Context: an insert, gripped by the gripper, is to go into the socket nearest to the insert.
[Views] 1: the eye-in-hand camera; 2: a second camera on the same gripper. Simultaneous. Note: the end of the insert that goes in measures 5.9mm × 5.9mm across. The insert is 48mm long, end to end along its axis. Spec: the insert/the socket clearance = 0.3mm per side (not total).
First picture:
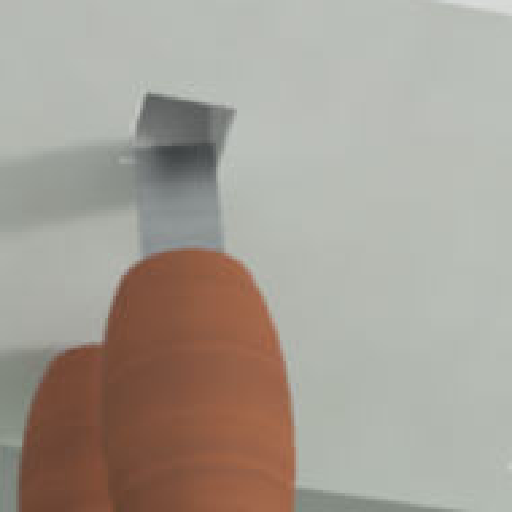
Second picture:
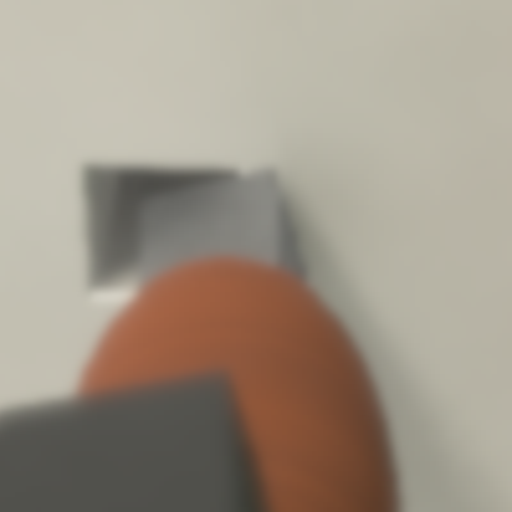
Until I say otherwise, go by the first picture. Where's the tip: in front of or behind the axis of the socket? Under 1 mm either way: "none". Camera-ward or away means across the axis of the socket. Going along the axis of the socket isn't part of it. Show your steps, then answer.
The first picture: tip at (174, 169), socket at (179, 136)
The second picture: tip at (227, 238), socket at (165, 234)
Let g be the gap along the axis, d the offset away from the first picture's camera, and s the offset to the right in the first picture
s ≈ -0.3 mm
In the first picture it looks 2.4 mm out along the axis: 0.68 g + 0.74 d = 2.4
In the second picture it looks -0.3 mm out along the axis: 0.54 g - 0.33 d - 0.77 s = -0.3
Solving: g = 0.6 mm, d = 2.7 mm
Final answer: behind
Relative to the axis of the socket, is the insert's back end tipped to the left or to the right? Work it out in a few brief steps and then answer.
Tip at (174, 169)
20 mm back along its center line: (194, 394)
If it were straight, that would be at (174, 377)
The difference has a component of 20.6 px to the right
At about 14.6 px/mm, that's 20.6 / 14.6 = 1.4 mm
Its back end leans asin(1.4 / 20) = 4° that way, so its tip points to the left
Final answer: right
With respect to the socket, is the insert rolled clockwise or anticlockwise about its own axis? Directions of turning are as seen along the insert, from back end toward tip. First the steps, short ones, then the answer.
Across its tip, its midline runs from (135, 172) to (214, 167)
Matched to the socket, that would run from (135, 165) to (212, 174)
So it's rolled about 15° anticlockwise
Final answer: anticlockwise
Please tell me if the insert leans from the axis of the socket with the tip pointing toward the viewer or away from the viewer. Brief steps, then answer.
If it were straight, the insert would be seen about 44° from end-on
It's seen about 50° from end-on
Its back end leans 50 - 44 = 6° away from the viewer, so its tip points toward the viewer
Final answer: toward
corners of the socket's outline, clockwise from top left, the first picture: (145, 94), (233, 111), (211, 175), (126, 160)
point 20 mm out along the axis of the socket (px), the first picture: (178, 343)
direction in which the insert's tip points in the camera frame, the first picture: [-0.08, -0.87, 0.48]
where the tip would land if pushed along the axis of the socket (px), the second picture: (228, 230)
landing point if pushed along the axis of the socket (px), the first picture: (174, 164)
